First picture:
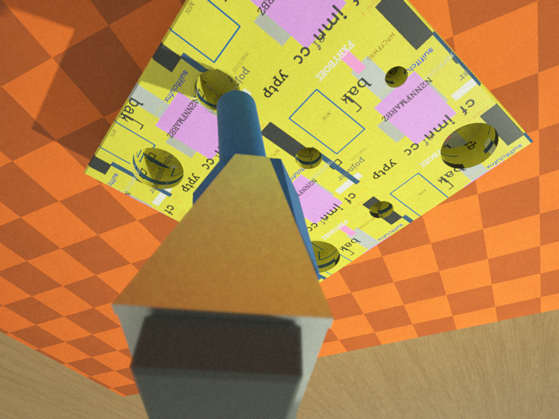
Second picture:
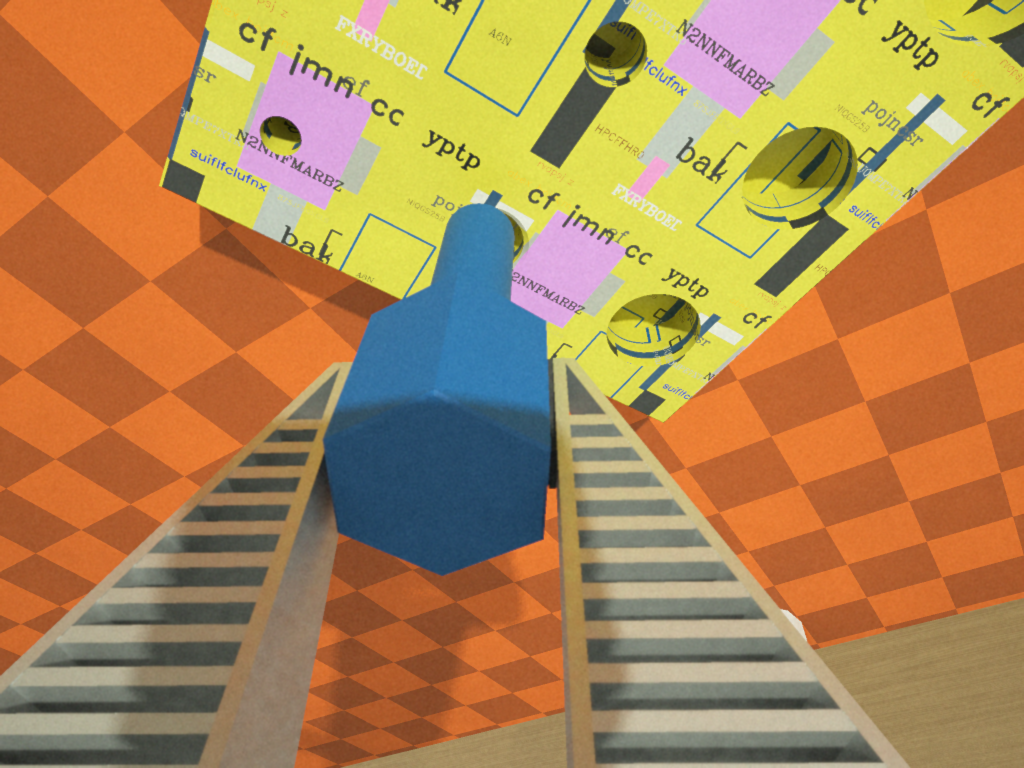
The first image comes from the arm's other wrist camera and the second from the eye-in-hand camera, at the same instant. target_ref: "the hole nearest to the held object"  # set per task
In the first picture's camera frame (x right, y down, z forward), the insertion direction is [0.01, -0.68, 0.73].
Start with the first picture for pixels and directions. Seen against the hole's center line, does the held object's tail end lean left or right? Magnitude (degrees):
right, 8.7°

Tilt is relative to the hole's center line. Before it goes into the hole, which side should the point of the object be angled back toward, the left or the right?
It should be angled back toward the right.

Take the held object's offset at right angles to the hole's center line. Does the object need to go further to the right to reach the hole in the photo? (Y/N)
N

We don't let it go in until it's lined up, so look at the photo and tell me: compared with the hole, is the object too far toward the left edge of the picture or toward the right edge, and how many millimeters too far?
Toward the right edge, 9.8 mm

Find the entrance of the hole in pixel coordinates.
(215, 92)

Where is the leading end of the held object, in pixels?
(236, 106)

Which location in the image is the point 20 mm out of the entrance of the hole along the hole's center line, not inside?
(209, 115)

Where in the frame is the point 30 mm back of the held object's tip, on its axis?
(241, 146)

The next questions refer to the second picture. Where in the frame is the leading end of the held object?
(480, 233)

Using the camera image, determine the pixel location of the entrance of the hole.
(486, 244)

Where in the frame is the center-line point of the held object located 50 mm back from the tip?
(462, 340)

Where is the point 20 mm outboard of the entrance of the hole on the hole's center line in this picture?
(483, 289)

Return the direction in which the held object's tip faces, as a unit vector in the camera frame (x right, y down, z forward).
[0.02, -0.56, 0.83]

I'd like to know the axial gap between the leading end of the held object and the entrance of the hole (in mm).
11.3 mm

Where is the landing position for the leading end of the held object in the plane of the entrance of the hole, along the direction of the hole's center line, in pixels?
(482, 209)

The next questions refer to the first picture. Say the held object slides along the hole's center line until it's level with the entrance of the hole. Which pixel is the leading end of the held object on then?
(238, 93)

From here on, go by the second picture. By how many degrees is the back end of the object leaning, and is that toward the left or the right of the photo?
1.5°, toward the left.

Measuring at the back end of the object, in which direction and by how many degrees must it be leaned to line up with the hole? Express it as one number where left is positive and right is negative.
-1.5°
